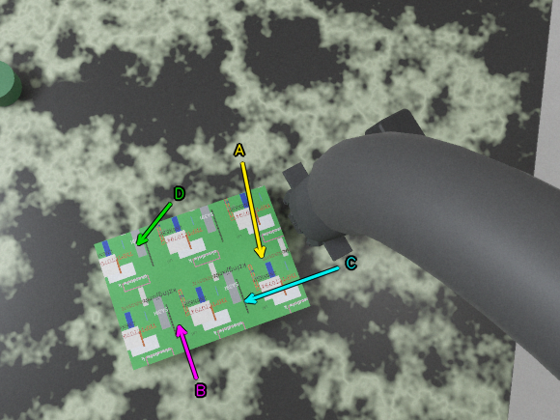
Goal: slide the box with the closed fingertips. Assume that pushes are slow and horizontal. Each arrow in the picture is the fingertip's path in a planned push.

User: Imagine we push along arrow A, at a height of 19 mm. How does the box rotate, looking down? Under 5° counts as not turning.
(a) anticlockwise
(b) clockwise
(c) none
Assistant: b
